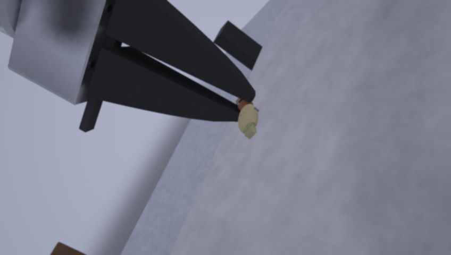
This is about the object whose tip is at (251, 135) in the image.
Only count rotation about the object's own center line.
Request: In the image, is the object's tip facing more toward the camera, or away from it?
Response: toward
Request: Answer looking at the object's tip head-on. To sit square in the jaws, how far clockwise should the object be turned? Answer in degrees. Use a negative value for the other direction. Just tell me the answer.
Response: -16
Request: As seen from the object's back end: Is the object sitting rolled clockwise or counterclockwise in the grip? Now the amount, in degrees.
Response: counterclockwise, 16°
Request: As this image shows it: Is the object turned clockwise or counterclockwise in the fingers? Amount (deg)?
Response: clockwise, 16°
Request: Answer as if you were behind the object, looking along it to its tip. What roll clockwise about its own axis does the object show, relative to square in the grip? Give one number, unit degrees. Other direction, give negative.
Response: -16
